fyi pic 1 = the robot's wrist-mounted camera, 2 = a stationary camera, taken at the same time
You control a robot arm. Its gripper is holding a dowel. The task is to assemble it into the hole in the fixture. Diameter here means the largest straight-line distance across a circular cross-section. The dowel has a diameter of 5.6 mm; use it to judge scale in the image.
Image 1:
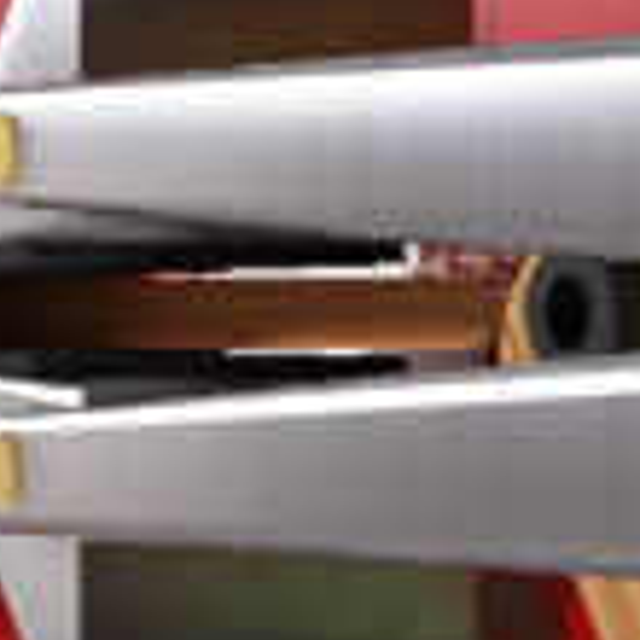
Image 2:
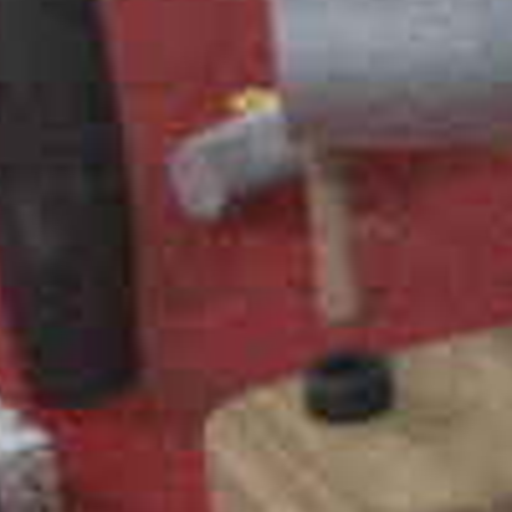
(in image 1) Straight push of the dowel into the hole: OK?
Yes. It's lined up and straight, so slide it straight in.
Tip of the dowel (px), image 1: [496, 312]
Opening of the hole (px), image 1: [567, 311]
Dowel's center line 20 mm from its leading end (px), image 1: [259, 312]
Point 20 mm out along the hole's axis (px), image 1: [332, 311]
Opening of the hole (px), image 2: [346, 367]
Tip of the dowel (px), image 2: [343, 325]
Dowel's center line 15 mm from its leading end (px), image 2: [334, 222]
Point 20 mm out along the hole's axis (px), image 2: [333, 231]
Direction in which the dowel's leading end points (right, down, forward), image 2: [0.12, 0.88, 0.46]
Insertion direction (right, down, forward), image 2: [0.12, 0.88, 0.46]
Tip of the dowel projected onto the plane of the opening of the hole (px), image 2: [347, 367]
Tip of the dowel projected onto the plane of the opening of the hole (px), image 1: [569, 312]
